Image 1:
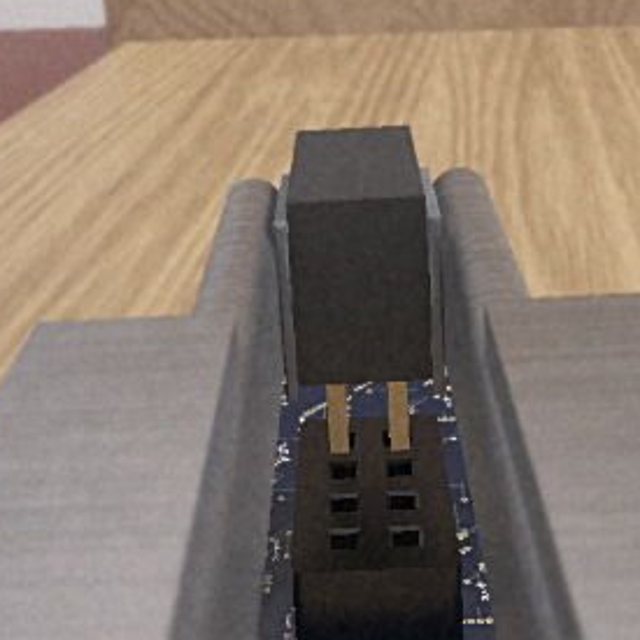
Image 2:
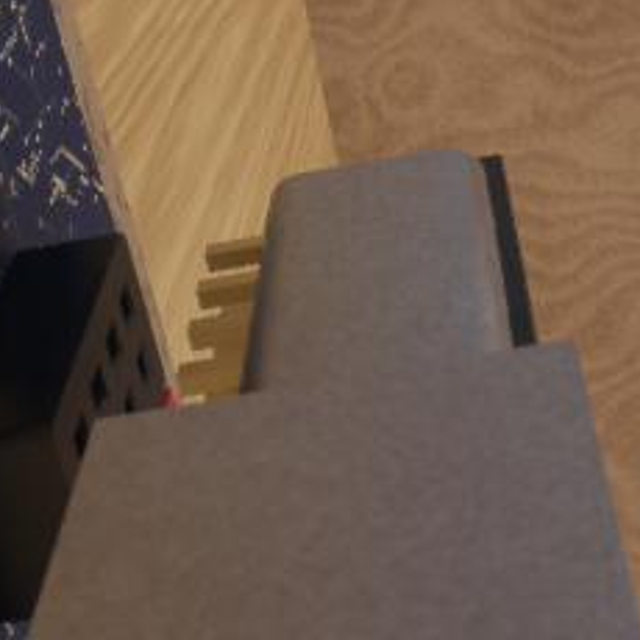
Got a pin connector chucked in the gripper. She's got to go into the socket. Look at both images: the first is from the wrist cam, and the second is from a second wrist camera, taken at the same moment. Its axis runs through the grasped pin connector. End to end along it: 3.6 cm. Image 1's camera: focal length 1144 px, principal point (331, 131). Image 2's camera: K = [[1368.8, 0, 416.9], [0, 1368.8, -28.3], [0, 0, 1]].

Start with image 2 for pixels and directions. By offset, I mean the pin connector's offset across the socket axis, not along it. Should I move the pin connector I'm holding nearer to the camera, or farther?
I should move it nearer.
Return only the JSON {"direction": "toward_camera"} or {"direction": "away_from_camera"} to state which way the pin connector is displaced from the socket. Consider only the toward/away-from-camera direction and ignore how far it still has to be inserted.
{"direction": "away_from_camera"}
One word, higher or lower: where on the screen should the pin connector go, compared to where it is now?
lower
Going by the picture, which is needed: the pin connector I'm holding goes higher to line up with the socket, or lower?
lower
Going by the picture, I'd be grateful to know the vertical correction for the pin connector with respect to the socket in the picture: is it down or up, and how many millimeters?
Down, 4.2 mm
